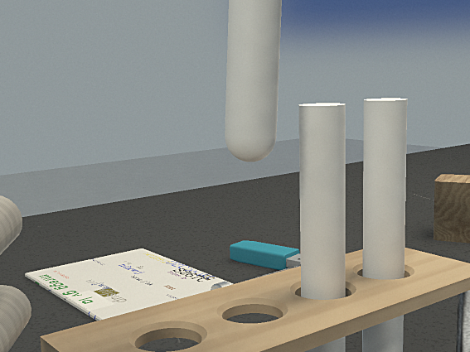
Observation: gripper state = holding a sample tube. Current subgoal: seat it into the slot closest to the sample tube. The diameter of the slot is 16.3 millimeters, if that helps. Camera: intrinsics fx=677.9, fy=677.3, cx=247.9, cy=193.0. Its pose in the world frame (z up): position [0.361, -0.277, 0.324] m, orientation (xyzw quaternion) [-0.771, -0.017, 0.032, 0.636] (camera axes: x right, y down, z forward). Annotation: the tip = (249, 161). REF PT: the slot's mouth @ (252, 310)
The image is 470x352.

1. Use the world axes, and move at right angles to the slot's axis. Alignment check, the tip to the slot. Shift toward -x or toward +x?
-x

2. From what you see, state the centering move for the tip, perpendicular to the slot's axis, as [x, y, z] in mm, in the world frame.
[-0.7, 5.6, 0.0]

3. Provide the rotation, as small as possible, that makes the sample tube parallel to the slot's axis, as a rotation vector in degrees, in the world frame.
[4, -3, 0]

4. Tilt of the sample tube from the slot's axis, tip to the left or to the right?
left

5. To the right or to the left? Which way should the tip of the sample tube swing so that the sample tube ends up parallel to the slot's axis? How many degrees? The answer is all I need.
4° right

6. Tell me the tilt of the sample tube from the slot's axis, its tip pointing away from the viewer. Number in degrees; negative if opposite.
-4

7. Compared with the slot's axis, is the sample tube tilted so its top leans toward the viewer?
no

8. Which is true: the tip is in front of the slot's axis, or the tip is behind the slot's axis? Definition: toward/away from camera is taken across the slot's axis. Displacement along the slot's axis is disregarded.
in front

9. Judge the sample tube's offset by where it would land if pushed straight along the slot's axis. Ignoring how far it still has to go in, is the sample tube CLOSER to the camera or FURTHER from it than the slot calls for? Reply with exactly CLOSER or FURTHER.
CLOSER
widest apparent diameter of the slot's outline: 61 px
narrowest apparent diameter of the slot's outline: 22 px
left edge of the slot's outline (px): (221, 310)
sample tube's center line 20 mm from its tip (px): (252, 79)
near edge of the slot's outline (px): (252, 321)
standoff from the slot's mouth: 41 mm
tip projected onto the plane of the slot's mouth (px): (253, 317)
